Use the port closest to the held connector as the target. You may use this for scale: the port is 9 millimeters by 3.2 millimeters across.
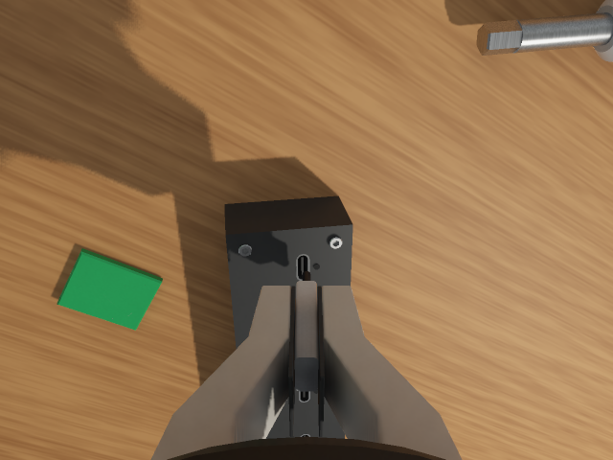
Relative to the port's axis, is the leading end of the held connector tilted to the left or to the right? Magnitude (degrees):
9.7° right
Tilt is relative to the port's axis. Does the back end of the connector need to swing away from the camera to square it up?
No
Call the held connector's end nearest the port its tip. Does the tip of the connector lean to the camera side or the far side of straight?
It leans to the camera side, by 3.6°.
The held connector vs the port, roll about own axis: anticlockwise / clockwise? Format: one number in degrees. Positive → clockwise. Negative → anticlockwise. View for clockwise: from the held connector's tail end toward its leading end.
0.0
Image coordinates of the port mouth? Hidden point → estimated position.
(302, 267)
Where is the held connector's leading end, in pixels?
(306, 281)
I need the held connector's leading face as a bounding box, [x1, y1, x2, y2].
[302, 270, 310, 291]
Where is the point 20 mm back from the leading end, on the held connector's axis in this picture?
(306, 328)
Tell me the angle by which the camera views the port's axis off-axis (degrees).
33.5
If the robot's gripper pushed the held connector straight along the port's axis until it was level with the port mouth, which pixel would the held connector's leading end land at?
(302, 267)
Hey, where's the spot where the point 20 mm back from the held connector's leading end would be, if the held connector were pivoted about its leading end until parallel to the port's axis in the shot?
(317, 322)
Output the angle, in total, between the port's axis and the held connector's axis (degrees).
10.4
